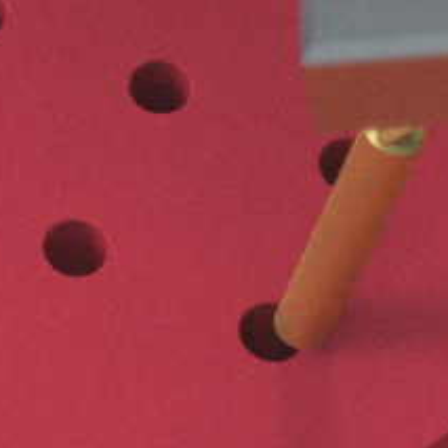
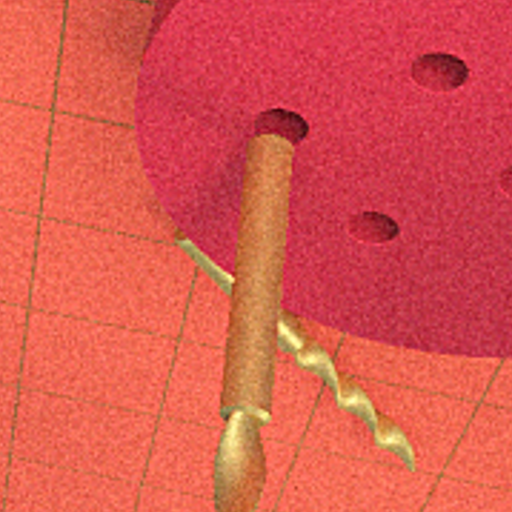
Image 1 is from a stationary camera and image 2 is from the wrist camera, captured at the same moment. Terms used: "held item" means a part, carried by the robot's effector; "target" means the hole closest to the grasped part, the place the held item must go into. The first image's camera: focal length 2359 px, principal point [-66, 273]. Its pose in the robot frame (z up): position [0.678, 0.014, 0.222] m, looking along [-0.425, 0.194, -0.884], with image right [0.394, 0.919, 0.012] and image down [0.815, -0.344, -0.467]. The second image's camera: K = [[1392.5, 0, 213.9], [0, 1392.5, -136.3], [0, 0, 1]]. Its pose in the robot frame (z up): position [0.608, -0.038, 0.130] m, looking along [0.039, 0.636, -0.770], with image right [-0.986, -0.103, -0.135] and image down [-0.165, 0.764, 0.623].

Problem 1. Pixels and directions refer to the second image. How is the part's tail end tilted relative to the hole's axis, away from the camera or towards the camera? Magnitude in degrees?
away, 7.9 degrees

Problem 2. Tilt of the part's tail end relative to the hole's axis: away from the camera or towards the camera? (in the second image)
away
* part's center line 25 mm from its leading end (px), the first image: [374, 172]
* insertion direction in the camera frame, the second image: [0.13, -0.62, 0.77]
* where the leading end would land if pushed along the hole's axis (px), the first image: [299, 330]
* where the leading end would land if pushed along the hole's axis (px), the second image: [270, 140]

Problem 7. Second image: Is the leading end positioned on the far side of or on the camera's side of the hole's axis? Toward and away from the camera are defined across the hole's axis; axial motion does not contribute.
far side

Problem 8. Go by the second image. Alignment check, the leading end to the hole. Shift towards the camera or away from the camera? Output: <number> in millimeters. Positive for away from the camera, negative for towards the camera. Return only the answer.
-2.3
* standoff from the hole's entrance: 0.4 mm
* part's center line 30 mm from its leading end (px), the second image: [245, 405]
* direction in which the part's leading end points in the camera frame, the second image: [0.11, -0.73, 0.68]
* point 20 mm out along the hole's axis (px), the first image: [305, 226]
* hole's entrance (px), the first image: [272, 331]
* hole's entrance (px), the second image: [281, 128]
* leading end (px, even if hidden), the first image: [300, 328]

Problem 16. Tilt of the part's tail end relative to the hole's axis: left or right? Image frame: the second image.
right
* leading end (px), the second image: [270, 143]

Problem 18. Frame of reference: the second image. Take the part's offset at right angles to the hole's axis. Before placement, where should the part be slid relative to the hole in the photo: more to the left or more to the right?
It should be slid more to the right.

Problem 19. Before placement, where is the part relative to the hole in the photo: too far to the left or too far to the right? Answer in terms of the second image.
It's too far to the left.

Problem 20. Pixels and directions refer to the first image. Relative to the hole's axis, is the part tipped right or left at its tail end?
right

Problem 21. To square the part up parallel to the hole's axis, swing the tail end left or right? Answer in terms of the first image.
left
